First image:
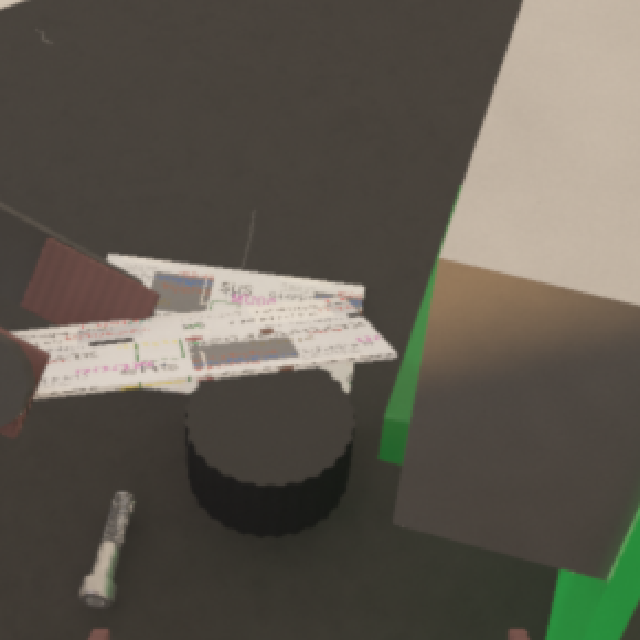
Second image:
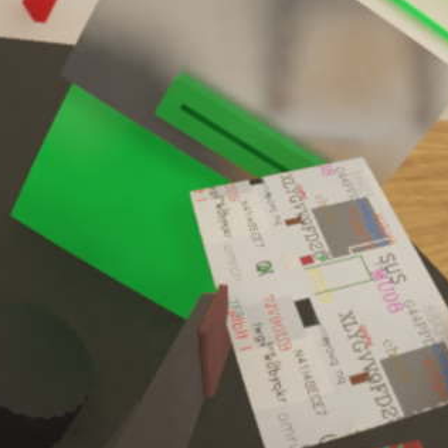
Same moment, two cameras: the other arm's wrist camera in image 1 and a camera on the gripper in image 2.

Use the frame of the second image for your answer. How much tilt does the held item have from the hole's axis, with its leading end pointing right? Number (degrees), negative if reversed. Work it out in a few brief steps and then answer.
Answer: Leading end at x=278, y=174
50 mm back along its center line: x=332, y=302
If it were straight, that would be at x=257, y=269
The difference has a component of 83.4 px right
At about 4.09 px/mm, that's 83.4 / 4.09 = 20.4 mm
Its back end leans asin(20.4 / 50) = 24° that way, so its leading end points left
Answer: -24

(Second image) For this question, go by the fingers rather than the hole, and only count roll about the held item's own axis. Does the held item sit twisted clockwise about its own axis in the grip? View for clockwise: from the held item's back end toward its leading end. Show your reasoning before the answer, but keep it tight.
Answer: Across its leading end, its midline runs from x=194, y=191 to x=358, y=158
Square in the fingers, that would run from x=195, y=195 to x=358, y=155
So it's rolled about 3° clockwise
Answer: Yes

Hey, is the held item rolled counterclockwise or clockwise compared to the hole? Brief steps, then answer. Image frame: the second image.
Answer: Across its leading end, its midline runs from x=194, y=191 to x=358, y=158
Matched to the hole, that would run from x=205, y=150 to x=342, y=196
So it's rolled about 35° counterclockwise
Answer: Counterclockwise

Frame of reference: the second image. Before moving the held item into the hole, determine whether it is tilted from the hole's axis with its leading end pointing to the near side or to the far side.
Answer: Near side

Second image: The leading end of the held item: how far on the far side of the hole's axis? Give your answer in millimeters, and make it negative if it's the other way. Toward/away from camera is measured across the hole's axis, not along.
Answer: 0.6

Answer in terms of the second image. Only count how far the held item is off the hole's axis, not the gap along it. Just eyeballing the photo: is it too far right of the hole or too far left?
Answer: It's too far right.

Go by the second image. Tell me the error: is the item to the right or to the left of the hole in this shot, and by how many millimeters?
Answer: To the right, 8.2 millimeters
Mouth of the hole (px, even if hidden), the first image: x=422, y=314
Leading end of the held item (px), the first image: x=368, y=323
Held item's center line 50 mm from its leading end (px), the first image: x=118, y=351
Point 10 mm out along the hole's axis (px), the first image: x=374, y=302
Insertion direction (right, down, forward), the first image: [0.96, 0.25, -0.14]
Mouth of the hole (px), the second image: x=256, y=152
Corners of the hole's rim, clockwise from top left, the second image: x=183, y=103, x=330, y=195, x=326, y=200, x=180, y=109
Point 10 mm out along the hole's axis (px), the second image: x=252, y=166
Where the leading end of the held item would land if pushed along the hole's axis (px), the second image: x=281, y=161
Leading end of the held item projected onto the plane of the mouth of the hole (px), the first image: x=414, y=335

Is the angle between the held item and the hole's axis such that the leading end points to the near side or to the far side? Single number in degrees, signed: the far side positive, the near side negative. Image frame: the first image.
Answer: 17

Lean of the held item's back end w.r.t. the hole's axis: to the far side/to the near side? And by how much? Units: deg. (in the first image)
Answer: Near side, 17°

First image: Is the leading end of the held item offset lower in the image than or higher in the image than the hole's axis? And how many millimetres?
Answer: Lower, 4.4 mm

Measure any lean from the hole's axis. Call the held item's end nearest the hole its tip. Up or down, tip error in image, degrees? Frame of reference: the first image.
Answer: Up 20°

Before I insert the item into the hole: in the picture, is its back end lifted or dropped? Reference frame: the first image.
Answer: Dropped
